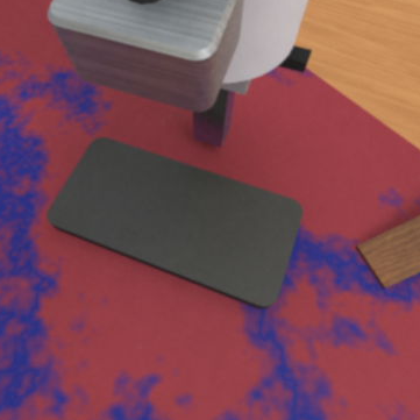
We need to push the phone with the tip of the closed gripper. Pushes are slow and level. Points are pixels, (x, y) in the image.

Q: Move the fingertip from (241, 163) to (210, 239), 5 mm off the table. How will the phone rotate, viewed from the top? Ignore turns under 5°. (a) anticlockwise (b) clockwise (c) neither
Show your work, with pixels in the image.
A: In the image, it goes mostly down.
The center of mass is at (174, 214).
The push's line passes right of the center of mass.
Pushing down, right of the center of mass, turns it clockwise.
Answer: b
